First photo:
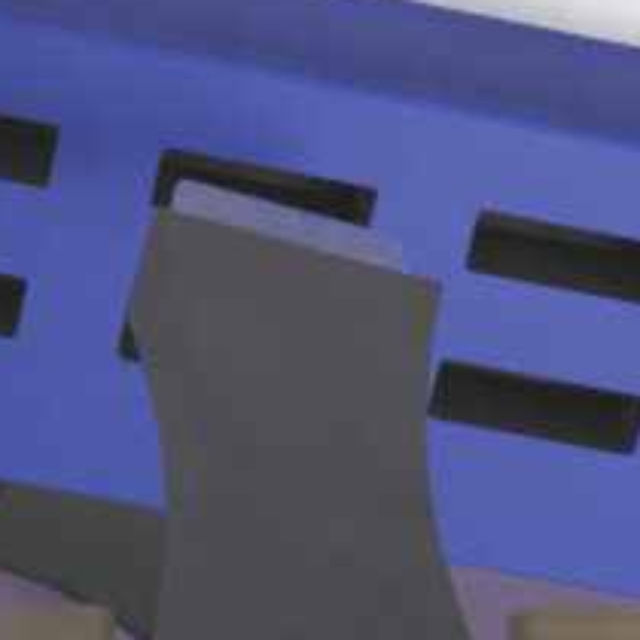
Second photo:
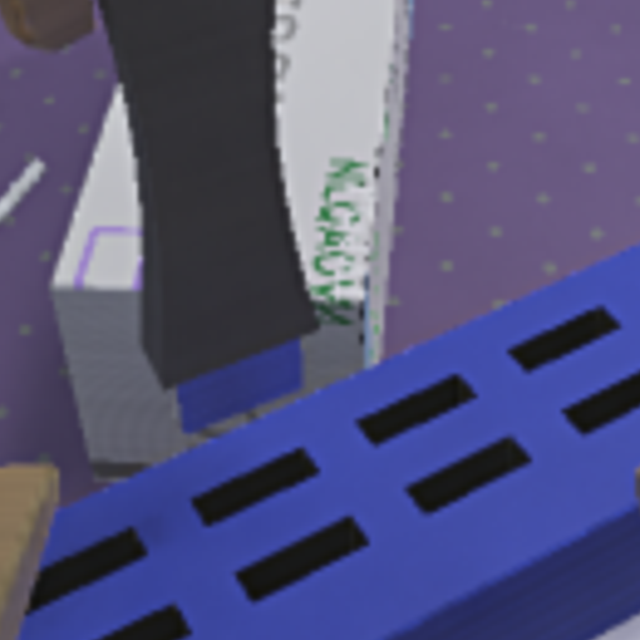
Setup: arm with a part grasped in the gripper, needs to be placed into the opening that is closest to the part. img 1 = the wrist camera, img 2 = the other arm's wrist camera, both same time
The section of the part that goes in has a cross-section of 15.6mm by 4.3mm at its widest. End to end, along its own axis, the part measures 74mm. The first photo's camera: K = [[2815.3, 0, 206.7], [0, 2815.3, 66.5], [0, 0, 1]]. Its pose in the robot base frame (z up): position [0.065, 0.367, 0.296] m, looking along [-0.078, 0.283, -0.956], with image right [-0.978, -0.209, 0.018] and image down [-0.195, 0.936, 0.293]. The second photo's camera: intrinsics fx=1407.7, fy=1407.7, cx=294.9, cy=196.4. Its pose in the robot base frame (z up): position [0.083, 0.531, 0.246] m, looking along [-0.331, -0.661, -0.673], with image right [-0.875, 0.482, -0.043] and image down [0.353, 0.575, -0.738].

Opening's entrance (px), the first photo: [263, 198]
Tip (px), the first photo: [279, 234]
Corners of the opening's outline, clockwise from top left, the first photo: [162, 146], [379, 188], [364, 251], [148, 209]
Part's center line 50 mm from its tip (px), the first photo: [303, 582]
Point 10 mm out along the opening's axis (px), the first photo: [269, 247]
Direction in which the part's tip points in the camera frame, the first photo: [0.00, -0.30, 0.95]
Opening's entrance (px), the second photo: [255, 486]
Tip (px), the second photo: [238, 399]
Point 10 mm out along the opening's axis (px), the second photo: [250, 436]
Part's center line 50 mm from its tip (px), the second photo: [196, 68]
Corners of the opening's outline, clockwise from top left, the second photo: [188, 499], [302, 445], [322, 472], [206, 528]
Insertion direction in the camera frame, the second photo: [0.04, 0.74, 0.67]
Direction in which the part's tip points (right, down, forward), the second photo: [0.05, 0.73, 0.69]
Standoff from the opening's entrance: 14.1 mm
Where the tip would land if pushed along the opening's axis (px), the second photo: [246, 471]
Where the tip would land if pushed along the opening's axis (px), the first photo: [271, 166]
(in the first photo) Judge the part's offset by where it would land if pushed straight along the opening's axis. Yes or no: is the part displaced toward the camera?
Yes
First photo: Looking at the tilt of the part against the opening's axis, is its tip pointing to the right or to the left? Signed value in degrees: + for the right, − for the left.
1
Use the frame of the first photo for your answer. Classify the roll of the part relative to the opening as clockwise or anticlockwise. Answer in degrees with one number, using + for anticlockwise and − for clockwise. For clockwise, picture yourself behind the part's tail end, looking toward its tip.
-4
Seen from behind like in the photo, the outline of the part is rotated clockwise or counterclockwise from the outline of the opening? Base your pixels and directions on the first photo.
clockwise
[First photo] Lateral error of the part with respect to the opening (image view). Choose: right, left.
Right
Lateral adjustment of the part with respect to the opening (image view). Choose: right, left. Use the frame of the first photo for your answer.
Left
